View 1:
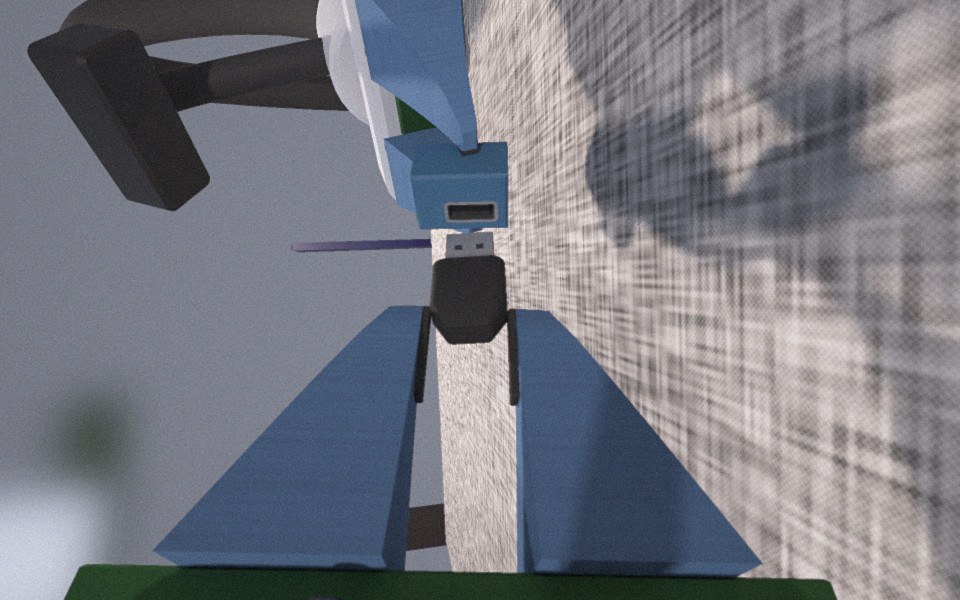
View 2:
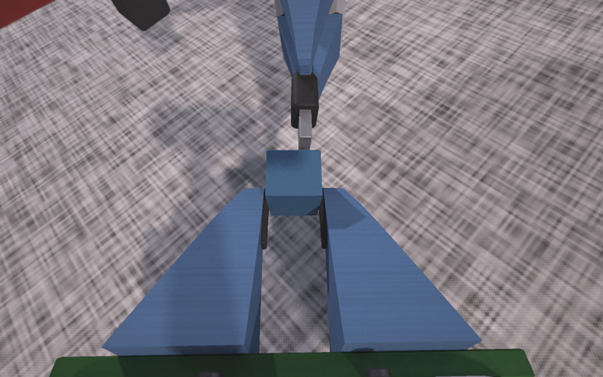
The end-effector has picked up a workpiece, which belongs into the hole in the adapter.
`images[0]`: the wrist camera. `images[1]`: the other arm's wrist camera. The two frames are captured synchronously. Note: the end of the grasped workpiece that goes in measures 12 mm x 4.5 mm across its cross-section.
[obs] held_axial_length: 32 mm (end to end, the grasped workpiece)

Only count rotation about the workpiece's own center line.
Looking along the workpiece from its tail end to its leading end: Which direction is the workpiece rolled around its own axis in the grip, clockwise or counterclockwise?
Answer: Counterclockwise
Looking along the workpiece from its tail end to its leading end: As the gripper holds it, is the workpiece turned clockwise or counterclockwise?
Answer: Counterclockwise
